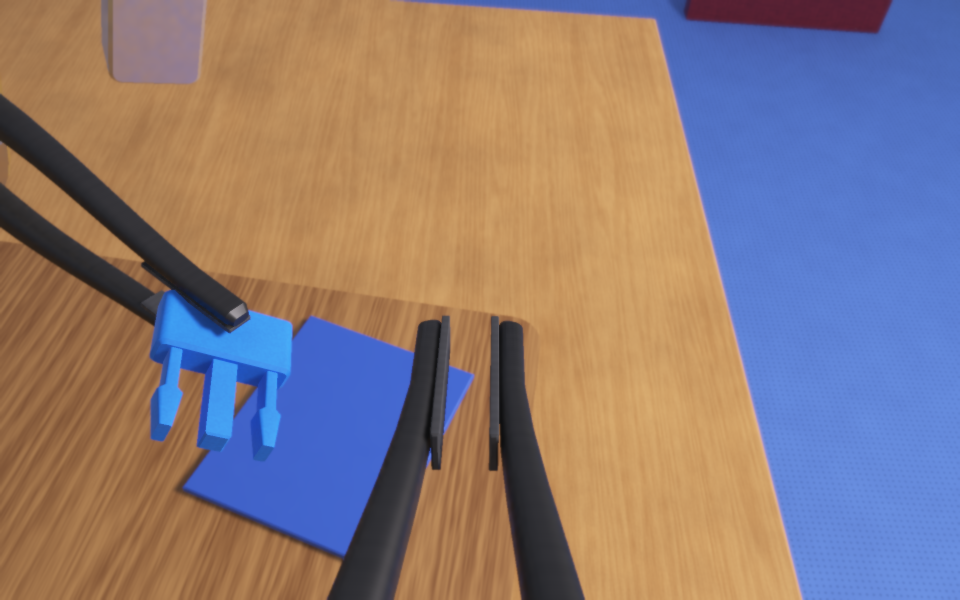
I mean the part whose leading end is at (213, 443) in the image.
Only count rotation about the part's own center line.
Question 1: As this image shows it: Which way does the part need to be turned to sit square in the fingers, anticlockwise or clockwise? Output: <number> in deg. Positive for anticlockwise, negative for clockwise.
15
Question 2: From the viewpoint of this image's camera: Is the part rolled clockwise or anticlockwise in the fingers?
clockwise
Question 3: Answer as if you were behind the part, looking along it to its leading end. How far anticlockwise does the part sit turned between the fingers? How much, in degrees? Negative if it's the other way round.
15
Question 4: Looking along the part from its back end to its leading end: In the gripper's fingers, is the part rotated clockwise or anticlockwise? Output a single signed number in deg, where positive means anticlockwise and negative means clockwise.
15
